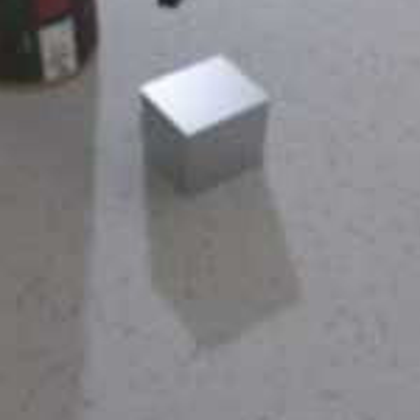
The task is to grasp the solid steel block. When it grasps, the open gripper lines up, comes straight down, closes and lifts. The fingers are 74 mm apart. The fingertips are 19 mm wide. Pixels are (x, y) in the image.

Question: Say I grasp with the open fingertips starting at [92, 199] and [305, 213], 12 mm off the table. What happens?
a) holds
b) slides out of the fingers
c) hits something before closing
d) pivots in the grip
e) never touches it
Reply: e
